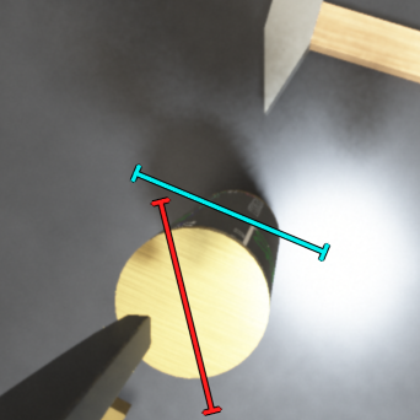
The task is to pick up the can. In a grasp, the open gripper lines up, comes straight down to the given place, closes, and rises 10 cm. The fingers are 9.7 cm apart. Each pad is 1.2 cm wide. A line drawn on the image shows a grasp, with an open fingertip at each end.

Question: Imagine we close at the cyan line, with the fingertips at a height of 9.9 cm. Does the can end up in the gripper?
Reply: No.
